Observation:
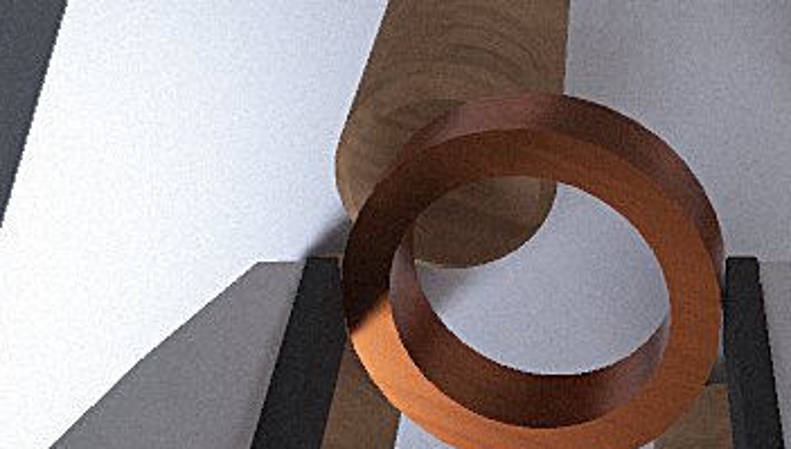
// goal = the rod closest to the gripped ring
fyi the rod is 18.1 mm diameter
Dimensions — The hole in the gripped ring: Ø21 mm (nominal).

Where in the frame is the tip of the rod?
[444, 183]

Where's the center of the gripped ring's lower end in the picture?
[544, 258]

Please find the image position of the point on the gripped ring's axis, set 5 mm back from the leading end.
[532, 292]

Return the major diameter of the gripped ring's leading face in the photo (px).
363

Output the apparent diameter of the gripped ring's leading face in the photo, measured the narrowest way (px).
315

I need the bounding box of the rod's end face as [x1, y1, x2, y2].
[349, 99, 539, 264]

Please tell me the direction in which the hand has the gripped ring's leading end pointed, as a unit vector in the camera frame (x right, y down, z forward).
[0.13, -0.29, 0.95]

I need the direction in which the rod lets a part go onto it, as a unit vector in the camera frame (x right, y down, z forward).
[0.00, -0.36, 0.93]

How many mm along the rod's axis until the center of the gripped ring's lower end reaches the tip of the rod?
4.2 mm

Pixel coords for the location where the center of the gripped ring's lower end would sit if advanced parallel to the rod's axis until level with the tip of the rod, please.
[546, 228]

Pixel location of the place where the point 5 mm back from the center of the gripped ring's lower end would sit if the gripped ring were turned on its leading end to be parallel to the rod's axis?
[541, 297]

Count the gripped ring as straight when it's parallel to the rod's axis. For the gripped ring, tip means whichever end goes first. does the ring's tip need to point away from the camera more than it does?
no

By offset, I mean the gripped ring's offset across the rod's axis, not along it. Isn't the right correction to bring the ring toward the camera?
Yes

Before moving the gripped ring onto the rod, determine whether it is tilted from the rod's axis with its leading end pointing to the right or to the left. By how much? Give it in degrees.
8.0° right
